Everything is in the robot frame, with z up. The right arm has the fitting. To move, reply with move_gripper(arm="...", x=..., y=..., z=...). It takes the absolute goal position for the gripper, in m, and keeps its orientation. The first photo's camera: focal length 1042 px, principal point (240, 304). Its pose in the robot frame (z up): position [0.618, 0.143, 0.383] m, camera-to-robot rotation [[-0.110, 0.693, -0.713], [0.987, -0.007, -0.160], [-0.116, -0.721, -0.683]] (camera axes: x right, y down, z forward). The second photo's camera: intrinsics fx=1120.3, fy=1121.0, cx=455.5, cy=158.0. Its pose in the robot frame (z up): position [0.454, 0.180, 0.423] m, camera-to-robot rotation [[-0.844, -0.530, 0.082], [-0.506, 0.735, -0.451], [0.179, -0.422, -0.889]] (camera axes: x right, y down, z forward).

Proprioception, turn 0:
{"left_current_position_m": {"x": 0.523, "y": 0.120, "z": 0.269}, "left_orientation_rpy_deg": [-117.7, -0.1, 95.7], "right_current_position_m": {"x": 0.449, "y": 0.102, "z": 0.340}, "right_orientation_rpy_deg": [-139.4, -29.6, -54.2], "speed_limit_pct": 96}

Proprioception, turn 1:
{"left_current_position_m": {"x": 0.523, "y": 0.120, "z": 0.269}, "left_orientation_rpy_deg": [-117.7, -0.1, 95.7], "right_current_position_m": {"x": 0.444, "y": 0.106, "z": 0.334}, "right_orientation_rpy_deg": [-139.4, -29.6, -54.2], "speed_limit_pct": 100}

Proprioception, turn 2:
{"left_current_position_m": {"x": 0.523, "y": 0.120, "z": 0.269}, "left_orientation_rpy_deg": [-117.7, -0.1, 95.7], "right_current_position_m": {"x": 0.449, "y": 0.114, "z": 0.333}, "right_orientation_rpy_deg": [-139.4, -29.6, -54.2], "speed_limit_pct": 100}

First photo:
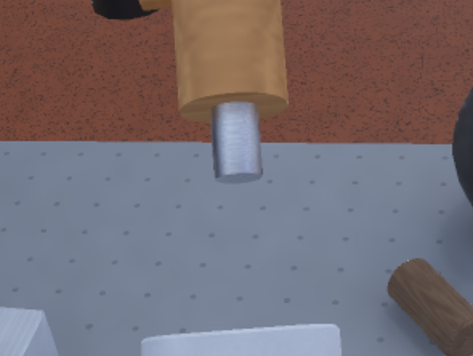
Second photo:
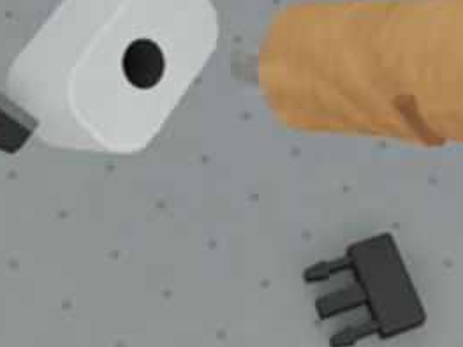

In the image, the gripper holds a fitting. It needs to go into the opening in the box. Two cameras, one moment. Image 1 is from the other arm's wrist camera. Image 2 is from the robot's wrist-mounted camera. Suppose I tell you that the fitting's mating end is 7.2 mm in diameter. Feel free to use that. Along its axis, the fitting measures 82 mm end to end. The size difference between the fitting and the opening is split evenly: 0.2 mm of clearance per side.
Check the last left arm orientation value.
[-117.7, -0.1, 95.7]
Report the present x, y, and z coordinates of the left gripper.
{"x": 0.523, "y": 0.120, "z": 0.269}
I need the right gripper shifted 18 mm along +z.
move_gripper(arm="right", x=0.449, y=0.114, z=0.351)
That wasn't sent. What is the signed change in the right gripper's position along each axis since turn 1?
{"x": 0.005, "y": 0.008, "z": -0.001}
